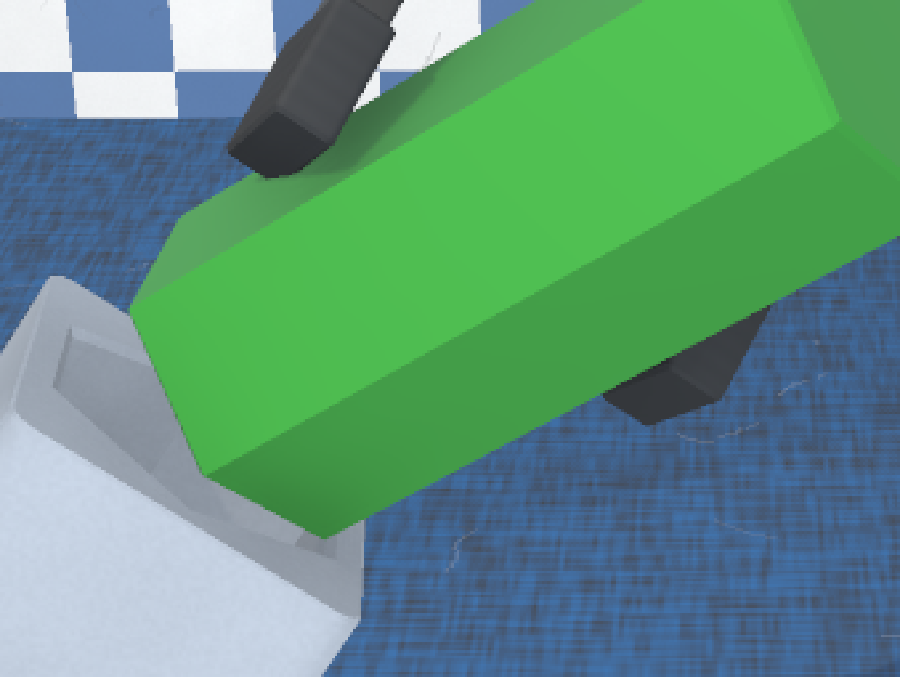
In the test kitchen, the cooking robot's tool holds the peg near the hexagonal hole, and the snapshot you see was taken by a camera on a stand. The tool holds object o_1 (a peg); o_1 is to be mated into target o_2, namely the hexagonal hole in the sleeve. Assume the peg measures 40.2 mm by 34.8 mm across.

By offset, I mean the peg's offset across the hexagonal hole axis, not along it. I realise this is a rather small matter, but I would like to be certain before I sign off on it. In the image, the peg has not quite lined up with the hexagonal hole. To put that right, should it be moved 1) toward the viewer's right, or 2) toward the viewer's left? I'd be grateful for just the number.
2

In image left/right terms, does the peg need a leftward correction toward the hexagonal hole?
Yes

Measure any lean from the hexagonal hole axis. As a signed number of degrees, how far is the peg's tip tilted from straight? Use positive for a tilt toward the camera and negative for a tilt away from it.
-17°

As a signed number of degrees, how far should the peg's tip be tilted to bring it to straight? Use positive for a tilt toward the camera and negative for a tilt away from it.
+17°

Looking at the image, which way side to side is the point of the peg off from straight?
Left

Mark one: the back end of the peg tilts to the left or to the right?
right
